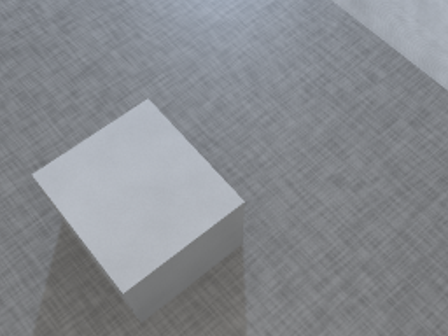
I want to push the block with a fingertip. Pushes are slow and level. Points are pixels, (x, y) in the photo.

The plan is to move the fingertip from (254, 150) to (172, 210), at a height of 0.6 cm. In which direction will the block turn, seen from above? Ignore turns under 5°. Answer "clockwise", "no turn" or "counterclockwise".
no turn
